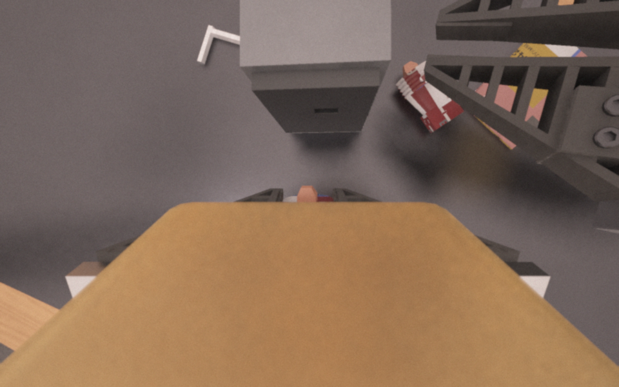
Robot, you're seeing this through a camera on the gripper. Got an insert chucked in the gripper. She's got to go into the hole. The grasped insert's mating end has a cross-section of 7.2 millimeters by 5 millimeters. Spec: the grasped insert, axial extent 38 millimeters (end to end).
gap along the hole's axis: 27.0 mm

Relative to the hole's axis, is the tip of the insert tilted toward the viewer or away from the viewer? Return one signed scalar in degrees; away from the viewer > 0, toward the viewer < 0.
-18.3

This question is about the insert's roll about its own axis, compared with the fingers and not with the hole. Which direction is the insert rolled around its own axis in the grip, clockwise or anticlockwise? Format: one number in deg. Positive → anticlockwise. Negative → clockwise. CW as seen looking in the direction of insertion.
+8.1
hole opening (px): (326, 111)
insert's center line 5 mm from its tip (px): (307, 199)
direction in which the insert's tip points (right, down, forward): [-0.05, -0.95, -0.31]
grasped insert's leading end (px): (306, 186)
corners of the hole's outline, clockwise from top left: (314, 108), (337, 108), (337, 113), (315, 113)
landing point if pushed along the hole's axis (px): (306, 116)

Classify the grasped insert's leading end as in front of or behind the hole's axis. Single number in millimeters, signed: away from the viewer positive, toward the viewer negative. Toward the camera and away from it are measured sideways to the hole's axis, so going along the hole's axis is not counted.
+7.1

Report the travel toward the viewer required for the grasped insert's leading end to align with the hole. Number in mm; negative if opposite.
+7.1
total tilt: 18.4 degrees
